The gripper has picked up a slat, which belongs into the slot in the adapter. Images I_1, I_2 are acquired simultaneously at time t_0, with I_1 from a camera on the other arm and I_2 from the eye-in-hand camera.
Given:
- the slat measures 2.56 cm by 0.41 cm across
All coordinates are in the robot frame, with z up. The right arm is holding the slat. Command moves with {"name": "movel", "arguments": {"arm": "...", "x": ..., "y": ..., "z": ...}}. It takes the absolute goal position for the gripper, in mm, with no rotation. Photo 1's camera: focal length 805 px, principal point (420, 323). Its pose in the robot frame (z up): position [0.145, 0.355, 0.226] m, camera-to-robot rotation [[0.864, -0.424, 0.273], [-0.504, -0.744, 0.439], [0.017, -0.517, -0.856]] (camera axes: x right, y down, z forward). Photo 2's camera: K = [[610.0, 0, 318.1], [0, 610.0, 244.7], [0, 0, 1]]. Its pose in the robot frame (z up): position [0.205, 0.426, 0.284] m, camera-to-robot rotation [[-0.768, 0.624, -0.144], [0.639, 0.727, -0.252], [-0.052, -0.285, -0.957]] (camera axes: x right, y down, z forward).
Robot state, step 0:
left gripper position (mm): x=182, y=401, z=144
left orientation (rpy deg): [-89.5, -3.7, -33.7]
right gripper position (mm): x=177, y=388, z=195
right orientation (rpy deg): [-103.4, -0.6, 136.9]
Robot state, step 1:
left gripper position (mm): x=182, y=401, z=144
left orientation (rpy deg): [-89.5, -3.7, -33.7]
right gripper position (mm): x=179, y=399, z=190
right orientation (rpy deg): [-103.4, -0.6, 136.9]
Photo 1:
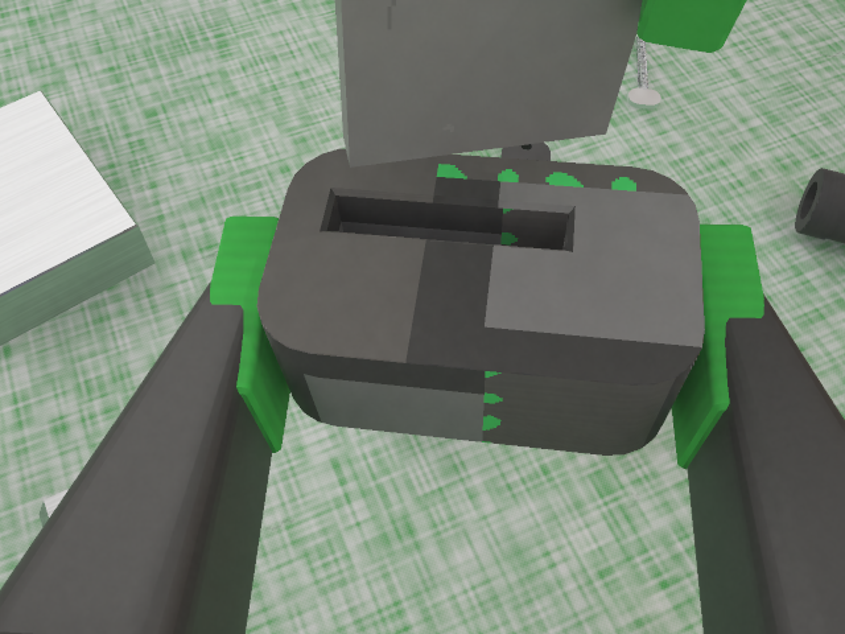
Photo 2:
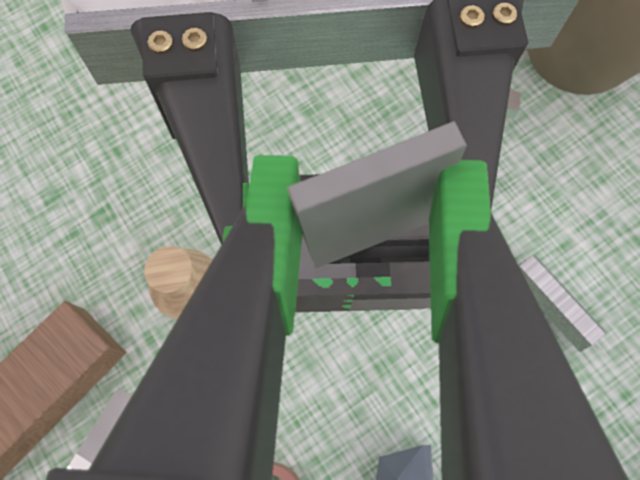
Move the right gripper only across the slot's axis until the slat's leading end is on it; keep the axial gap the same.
{"name": "movel", "arguments": {"arm": "right", "x": 176, "y": 400, "z": 190}}
